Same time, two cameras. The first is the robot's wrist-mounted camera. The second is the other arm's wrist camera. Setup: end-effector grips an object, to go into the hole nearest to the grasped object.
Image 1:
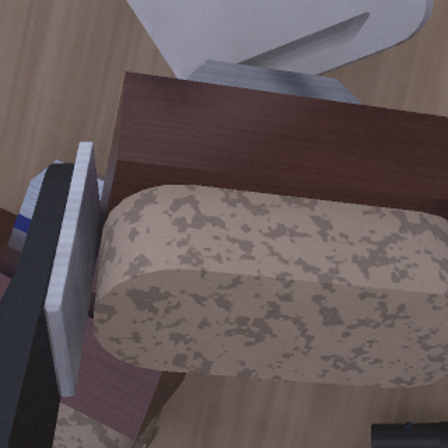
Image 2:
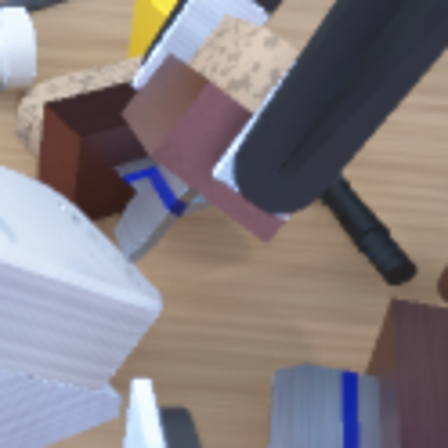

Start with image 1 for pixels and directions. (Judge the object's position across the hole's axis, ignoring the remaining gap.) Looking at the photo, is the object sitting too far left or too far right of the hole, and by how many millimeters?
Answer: Too far left, 4 mm
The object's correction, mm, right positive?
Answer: 4 mm
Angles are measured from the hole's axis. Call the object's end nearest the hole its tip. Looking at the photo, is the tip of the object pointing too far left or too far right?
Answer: It's pointing too far left.
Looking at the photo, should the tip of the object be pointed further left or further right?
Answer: It should be pointed further right.
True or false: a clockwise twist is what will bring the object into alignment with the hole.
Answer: False
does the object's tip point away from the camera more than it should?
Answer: no
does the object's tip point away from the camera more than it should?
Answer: no
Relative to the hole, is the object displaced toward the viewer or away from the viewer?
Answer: Away from the viewer
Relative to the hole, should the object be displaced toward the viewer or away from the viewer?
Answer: Toward the viewer
